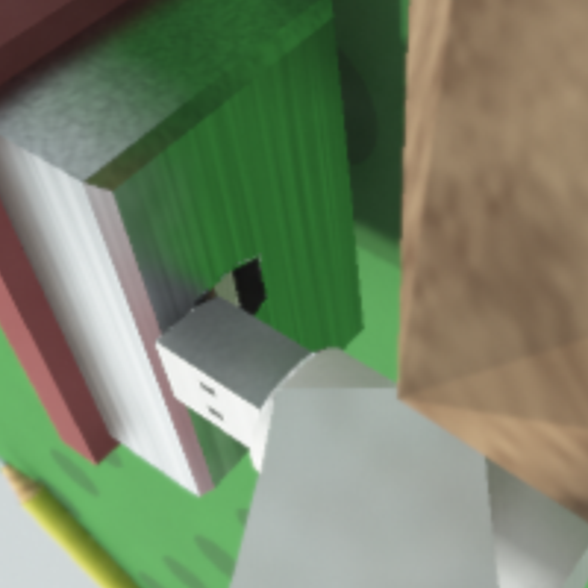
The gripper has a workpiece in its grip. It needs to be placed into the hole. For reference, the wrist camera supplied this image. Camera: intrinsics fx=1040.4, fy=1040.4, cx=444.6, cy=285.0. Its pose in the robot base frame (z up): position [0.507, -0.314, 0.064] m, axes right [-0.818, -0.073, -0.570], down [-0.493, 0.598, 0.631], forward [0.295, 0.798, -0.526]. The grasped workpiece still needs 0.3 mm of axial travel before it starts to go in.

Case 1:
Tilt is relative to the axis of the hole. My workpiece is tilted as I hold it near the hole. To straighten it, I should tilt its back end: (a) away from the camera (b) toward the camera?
a
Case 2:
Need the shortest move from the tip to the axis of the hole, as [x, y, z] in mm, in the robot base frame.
[0.0, 0.5, -5.4]
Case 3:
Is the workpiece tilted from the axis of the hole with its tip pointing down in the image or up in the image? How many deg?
up, 1°
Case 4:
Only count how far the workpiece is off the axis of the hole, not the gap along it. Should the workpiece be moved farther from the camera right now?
Yes
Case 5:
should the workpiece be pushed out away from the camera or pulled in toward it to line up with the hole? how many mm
pushed out away from the camera, 2.8 mm
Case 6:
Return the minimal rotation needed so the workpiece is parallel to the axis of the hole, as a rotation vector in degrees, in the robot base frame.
[0, -1, -1]
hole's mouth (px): (234, 303)
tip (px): (194, 341)
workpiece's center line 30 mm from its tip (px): (476, 523)
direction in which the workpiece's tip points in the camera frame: [-0.81, -0.44, 0.39]
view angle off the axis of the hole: 59°
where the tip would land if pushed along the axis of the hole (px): (191, 339)
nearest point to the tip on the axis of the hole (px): (237, 305)
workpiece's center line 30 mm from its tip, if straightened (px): (481, 520)
